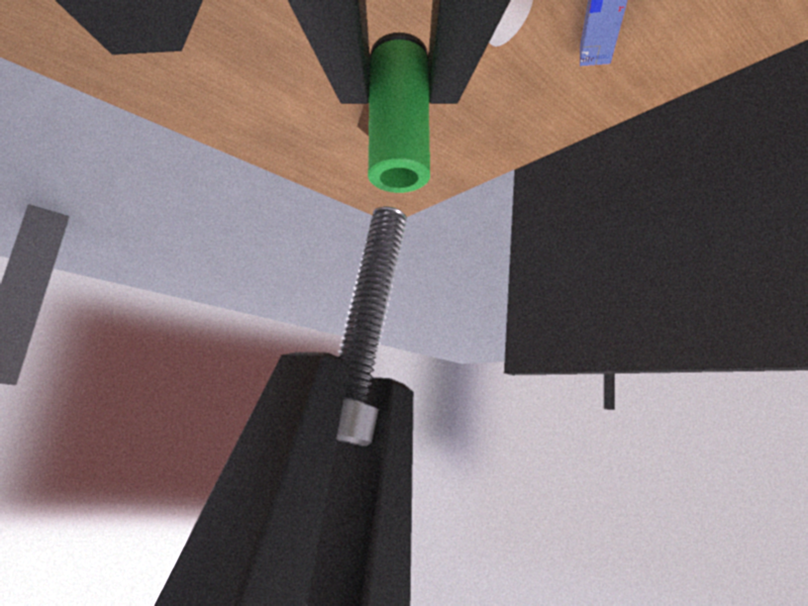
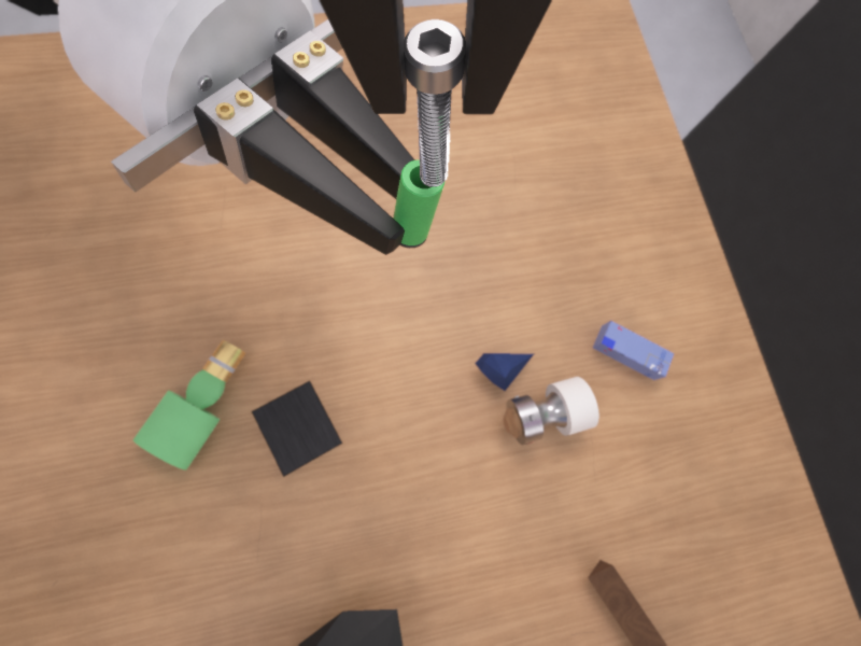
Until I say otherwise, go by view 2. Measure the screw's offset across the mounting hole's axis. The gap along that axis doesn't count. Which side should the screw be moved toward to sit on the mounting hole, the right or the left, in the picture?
left
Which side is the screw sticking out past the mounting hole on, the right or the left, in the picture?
right
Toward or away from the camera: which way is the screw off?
Toward the camera
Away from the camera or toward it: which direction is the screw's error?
Toward the camera.
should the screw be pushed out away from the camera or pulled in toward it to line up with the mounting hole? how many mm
pushed out away from the camera, 3.6 mm
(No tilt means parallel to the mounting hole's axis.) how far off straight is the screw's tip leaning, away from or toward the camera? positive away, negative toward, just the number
+8°
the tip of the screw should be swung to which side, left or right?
left
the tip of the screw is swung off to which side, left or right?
right
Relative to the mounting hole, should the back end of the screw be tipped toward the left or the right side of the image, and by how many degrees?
Toward the right side, 8 degrees
